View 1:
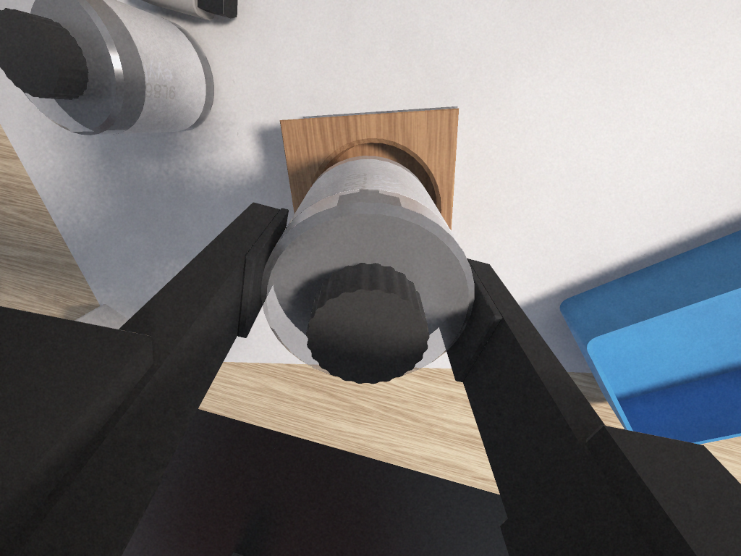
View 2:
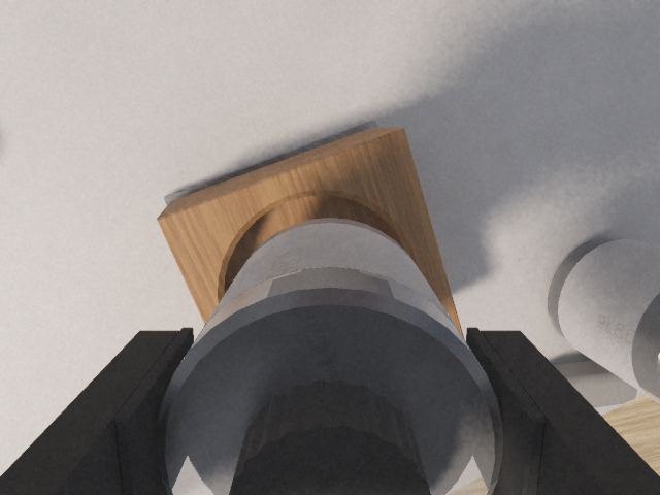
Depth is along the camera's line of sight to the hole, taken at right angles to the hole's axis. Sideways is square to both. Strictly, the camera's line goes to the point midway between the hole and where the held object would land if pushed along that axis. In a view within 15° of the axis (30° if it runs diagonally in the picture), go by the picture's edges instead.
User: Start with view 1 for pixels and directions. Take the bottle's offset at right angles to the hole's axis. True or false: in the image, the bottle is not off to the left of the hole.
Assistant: True
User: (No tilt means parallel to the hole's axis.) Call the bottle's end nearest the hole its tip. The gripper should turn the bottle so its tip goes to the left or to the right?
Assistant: So the tip goes to the right.
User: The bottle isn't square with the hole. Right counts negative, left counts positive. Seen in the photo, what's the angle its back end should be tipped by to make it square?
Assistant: 10°
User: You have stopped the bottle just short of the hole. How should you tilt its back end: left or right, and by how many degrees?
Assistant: Left, 10°
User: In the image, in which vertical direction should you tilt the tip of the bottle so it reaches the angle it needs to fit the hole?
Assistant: Down
